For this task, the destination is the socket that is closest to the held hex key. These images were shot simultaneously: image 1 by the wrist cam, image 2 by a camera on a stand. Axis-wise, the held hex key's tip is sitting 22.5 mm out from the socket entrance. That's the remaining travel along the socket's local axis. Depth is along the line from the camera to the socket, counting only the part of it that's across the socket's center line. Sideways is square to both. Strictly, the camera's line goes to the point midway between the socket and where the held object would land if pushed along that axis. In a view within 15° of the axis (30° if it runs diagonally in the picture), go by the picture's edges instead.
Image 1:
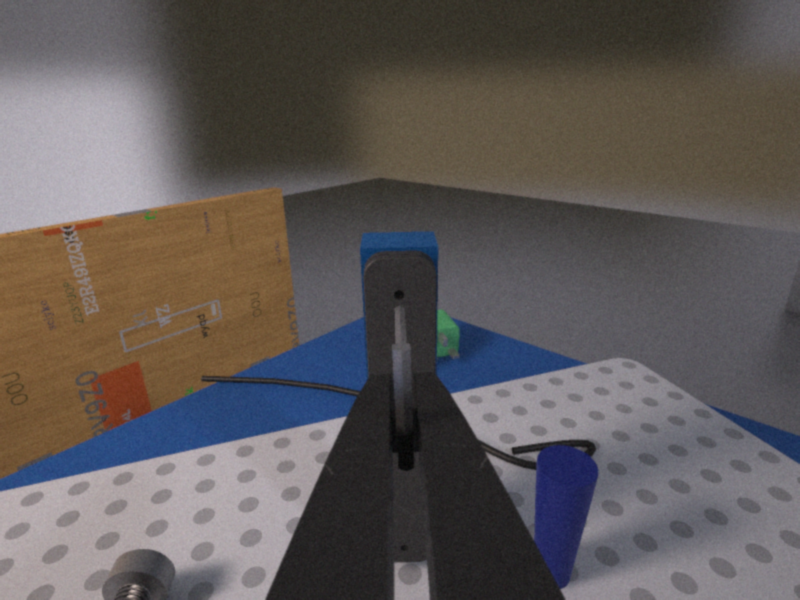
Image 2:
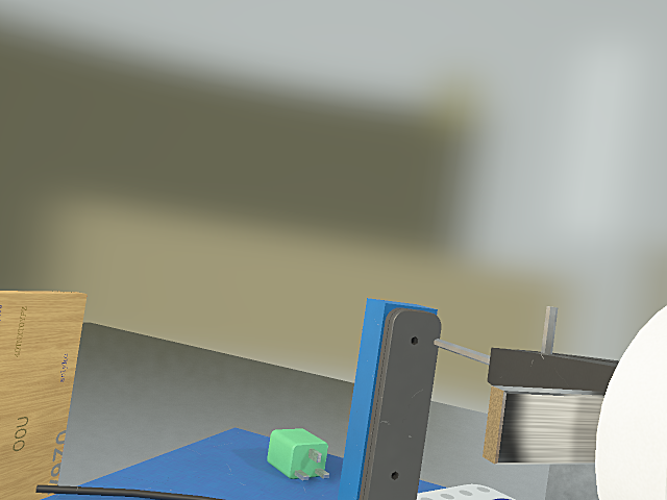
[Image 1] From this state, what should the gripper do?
Shift the held hex key 0.32 cm farther from the camera. Then slide it straight in.
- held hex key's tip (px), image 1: (399, 310)
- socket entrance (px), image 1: (398, 294)
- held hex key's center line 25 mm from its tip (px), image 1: (401, 342)
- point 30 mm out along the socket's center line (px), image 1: (400, 327)
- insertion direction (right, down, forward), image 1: [-0.02, -0.39, 0.92]
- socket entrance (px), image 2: (414, 340)
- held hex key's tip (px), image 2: (436, 342)
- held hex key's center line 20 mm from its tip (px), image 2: (458, 349)
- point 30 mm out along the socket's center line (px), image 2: (443, 351)
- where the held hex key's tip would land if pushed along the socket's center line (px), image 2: (415, 334)
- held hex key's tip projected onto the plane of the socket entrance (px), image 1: (398, 287)
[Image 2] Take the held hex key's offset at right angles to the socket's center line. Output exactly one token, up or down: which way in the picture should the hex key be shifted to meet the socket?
down
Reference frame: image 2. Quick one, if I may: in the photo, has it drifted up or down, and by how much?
Up, 3.1 mm
